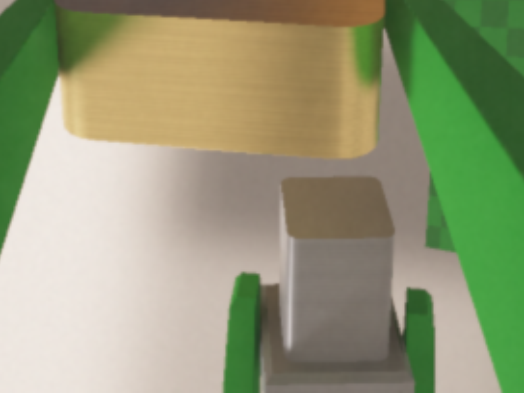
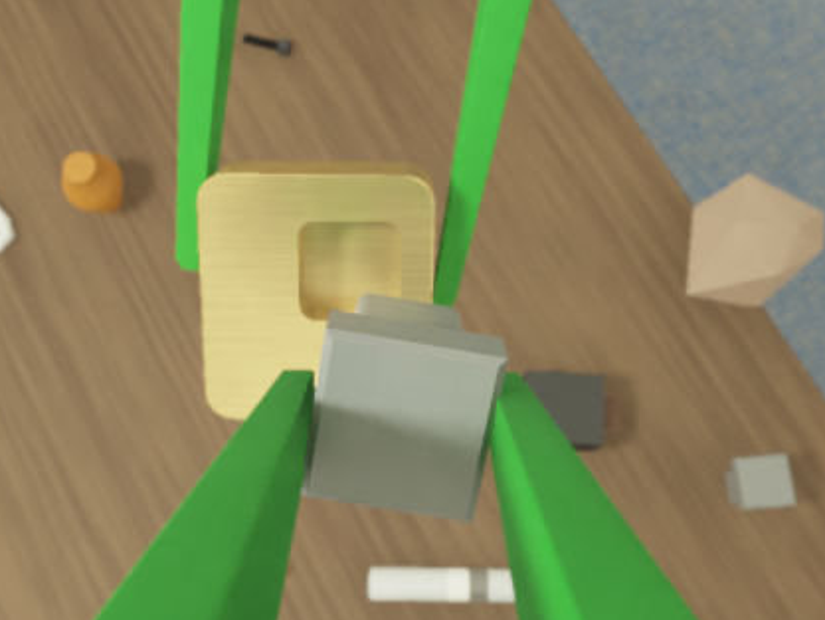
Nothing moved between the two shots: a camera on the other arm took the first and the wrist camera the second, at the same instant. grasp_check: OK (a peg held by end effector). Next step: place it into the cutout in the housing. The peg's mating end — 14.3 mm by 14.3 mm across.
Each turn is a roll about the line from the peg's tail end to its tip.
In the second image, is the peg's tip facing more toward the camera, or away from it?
Away
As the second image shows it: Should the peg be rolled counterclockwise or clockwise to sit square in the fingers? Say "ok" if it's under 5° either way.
Counterclockwise
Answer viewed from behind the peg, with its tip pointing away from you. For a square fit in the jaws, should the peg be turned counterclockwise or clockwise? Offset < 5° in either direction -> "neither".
Counterclockwise
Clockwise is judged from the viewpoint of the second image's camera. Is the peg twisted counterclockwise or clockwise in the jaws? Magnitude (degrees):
Clockwise, 9°
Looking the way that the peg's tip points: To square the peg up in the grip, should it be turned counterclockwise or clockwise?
Counterclockwise
